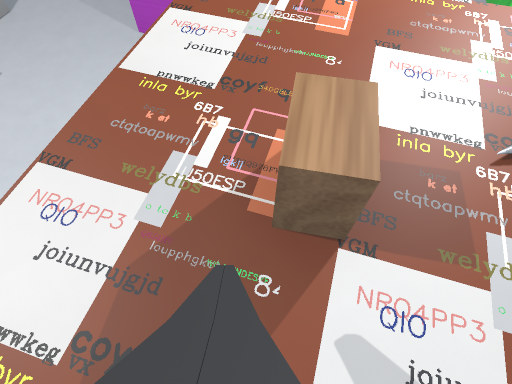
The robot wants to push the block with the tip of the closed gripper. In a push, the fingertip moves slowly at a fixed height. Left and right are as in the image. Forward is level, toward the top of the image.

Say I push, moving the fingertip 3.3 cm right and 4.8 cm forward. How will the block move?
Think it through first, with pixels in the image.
The push goes from (225, 273) to (303, 168).
In the image, it goes mostly up.
The center of mass is at (321, 159). Projected to the push's height, it's at (328, 134).
The push's line passes through the center of mass.
Pushing up, through the center of mass, slides it with almost no turn.
Answer: It slides along with almost no turn.
